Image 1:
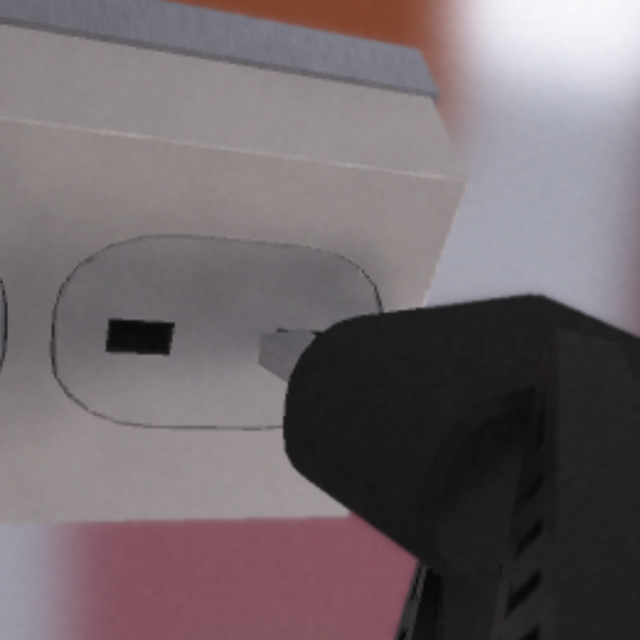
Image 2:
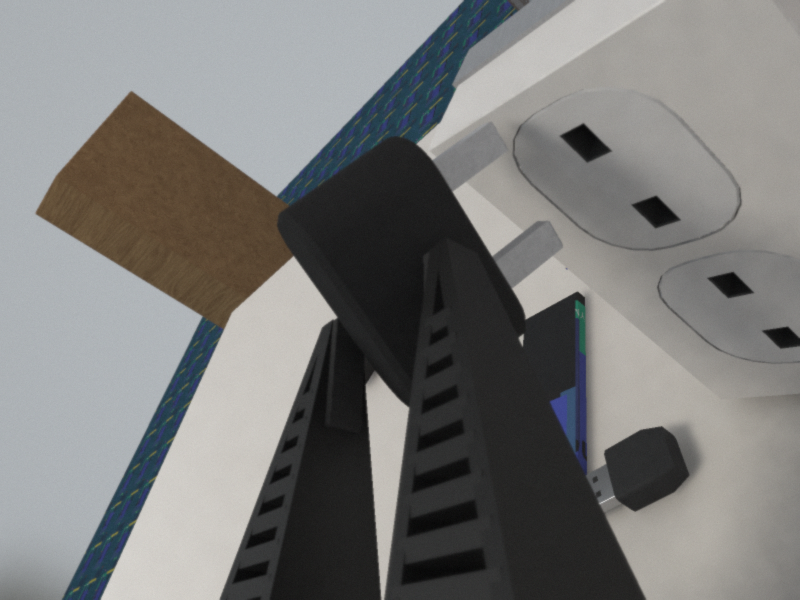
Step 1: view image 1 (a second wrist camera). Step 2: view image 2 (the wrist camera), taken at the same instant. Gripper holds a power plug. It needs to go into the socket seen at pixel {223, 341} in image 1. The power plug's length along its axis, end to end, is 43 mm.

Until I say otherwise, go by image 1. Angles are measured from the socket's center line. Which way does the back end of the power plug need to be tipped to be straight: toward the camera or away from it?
The back end needs to be tipped away from the camera.
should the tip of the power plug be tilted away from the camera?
no
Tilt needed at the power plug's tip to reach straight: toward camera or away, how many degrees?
Toward, 13°
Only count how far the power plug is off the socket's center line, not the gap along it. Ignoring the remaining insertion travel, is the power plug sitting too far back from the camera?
No.
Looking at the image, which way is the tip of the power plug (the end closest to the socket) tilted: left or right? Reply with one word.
left
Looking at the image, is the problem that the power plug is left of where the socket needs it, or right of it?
It's right of it.
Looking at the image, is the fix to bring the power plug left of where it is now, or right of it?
The fix is to bring it left.
